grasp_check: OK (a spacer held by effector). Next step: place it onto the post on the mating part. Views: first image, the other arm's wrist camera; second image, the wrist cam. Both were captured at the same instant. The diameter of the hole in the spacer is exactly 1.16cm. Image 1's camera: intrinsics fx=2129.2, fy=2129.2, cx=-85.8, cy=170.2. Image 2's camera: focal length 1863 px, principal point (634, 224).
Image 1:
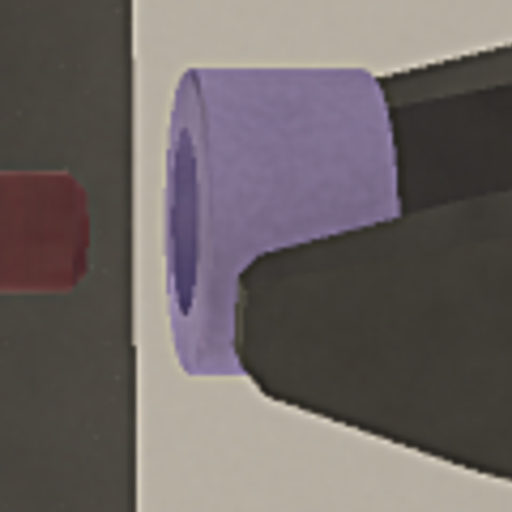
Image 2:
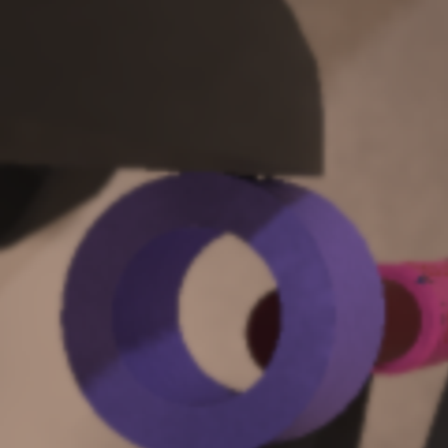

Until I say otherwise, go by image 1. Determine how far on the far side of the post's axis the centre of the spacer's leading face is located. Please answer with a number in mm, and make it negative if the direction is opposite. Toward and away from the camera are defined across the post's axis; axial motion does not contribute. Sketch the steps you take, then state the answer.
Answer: Image 1: leading end at (184, 221), post at (84, 232)
Image 2: leading end at (257, 310), post at (287, 334)
Let g be the gap along the axis, d the offset away from image 1's camera, and s the offset downward in image 1
s ≈ -0.7 mm
In image 1 it looks 6.1 mm out along the axis: 1.0 g - 0.09 d = 6.1
In image 2 it looks -2.0 mm across the axis (down is positive): -0.87 d + 0.49 s = -2.0
Solving: g = 6.3 mm, d = 1.9 mm
Answer: 1.9
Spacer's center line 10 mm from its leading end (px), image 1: (348, 221)
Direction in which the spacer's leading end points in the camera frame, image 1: [-1.00, 0.00, -0.02]
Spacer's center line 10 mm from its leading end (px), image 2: (201, 316)
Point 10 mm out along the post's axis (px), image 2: (236, 342)
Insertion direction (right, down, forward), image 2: [0.16, 0.01, 0.99]
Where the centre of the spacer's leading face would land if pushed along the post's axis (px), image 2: (288, 306)
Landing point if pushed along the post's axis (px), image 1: (81, 221)
